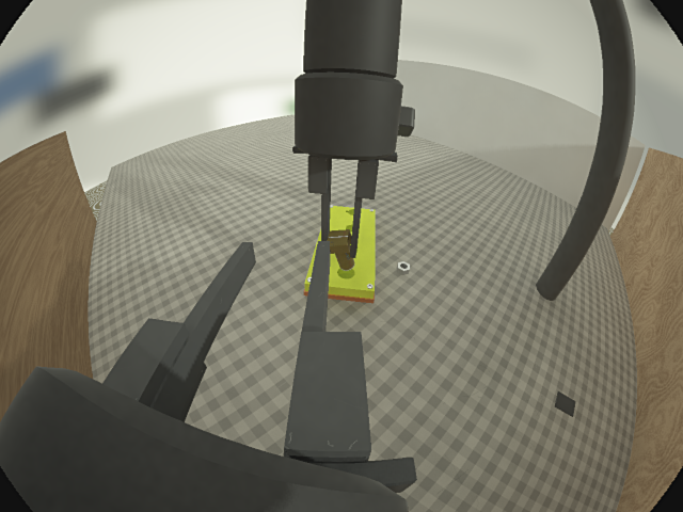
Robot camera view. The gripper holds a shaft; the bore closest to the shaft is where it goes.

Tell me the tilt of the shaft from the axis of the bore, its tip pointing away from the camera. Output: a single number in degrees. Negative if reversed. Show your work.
Tip at [347, 264]
30 mm back along its center line: [341, 246]
If it were straight, that would be at [348, 243]
The difference has a component of 3.2 px toward the camera
At about 0.59 px/mm, that's 3.2 / 0.59 = 5.4 mm
Its back end leans asin(5.4 / 30) = 10° that way, so its tip points away from the camera
=> 10
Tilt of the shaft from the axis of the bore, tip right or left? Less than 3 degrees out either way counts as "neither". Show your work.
Tip at [347, 264]
30 mm back along its center line: [341, 246]
If it were straight, that would be at [348, 243]
The difference has a component of 7.4 px left
At about 0.96 px/mm, that's 7.4 / 0.96 = 7.7 mm
Its back end leans asin(7.7 / 30) = 15° that way, so its tip points right
=> Right
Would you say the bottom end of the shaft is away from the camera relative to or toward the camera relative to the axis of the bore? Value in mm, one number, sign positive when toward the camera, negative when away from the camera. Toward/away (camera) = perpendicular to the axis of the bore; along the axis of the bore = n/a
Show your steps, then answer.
Tip at [347, 264], bore at [346, 272]
Gap along the axis ≈ 13.9 mm
Pushed straight in, it lands at [346, 273]
Its miss has a component of 0.6 px toward the camera
Scale that way ≈ 0.6 px/mm
Offset = 0.6 / 0.6 = 1.0 mm
=> 1.0
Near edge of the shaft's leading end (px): [347, 270]
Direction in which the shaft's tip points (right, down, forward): [0.23, 0.62, 0.75]
